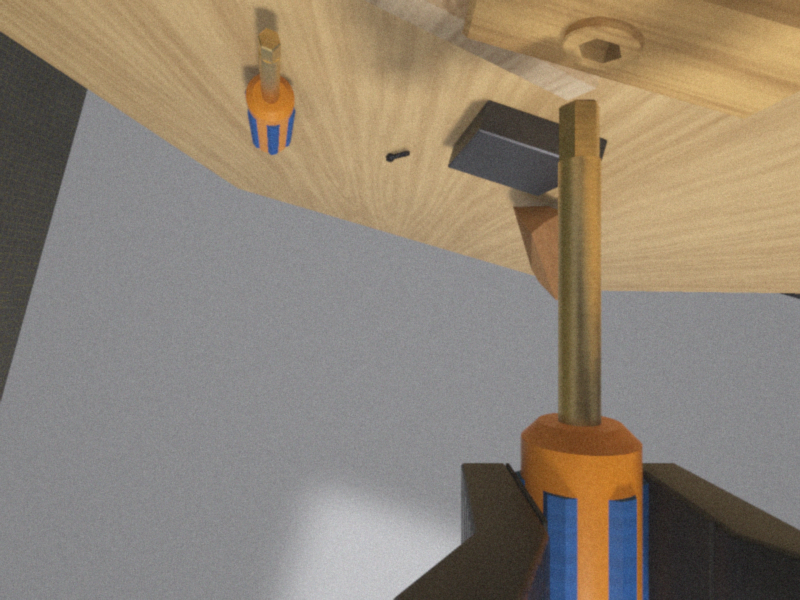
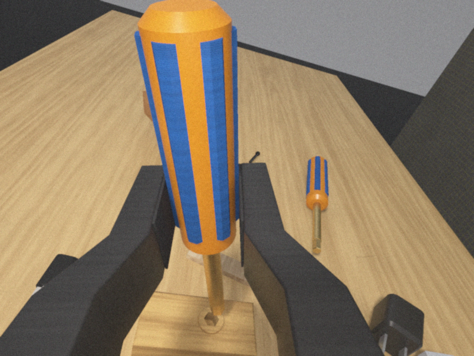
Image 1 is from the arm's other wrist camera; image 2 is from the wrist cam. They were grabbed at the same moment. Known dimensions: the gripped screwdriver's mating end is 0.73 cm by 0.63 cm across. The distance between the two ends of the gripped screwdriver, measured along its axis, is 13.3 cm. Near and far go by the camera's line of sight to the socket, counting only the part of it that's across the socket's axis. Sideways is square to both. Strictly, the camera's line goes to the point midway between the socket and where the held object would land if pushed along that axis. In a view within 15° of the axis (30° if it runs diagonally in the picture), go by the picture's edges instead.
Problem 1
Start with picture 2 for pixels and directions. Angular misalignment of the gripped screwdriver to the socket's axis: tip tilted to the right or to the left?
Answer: Right
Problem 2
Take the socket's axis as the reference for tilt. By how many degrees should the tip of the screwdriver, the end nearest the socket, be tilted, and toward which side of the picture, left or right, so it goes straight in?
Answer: 15° to the left
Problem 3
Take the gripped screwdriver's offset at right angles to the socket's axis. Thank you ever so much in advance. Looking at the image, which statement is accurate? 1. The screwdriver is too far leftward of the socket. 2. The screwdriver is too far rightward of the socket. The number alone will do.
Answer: 2
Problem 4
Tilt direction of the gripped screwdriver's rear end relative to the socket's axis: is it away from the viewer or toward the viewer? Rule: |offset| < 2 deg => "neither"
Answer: Toward
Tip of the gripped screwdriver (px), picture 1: (579, 105)
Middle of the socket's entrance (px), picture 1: (599, 51)
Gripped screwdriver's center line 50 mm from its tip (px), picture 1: (579, 385)
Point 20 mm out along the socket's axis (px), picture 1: (567, 159)
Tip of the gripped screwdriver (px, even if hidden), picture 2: (217, 309)
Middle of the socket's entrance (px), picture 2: (211, 319)
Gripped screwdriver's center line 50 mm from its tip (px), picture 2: (210, 247)
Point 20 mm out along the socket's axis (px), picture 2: (220, 299)
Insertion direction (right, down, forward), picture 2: [-0.27, 0.76, 0.60]
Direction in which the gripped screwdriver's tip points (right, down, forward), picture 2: [0.01, 0.77, 0.64]
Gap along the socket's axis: 10.2 mm
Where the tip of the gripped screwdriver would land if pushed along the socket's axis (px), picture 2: (213, 319)
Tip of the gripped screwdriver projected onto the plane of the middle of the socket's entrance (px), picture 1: (595, 50)
